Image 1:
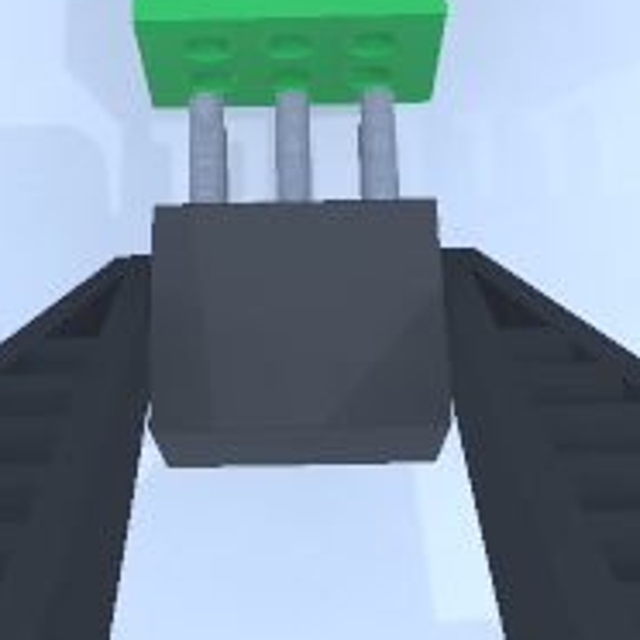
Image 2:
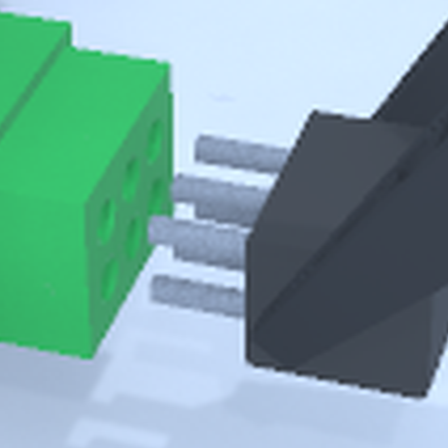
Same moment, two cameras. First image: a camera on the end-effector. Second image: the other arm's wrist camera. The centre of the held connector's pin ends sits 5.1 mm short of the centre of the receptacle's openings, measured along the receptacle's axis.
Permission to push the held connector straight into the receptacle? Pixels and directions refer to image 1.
Yes. It's lined up and straight, so slide it straight in.
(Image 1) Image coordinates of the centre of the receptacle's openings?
(290, 64)
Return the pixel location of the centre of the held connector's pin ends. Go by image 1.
(291, 112)
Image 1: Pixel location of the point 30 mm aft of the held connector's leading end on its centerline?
(300, 430)
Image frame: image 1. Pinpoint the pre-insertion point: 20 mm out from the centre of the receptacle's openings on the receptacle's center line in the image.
(295, 262)
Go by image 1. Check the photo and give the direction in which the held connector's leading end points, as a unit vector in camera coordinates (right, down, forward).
[-0.01, -0.89, 0.45]
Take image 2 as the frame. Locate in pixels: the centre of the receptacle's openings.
(132, 209)
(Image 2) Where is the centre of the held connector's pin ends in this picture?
(176, 216)
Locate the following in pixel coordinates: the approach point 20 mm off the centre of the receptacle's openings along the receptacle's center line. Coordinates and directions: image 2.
(305, 240)
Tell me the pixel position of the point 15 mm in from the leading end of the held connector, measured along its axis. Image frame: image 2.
(306, 240)
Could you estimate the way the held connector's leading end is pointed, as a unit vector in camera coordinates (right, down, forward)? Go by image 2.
[-0.93, -0.18, 0.31]
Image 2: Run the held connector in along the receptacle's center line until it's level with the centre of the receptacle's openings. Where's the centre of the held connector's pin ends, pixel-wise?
(132, 209)
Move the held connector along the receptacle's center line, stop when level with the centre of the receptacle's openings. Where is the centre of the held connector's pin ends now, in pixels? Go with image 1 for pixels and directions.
(290, 64)
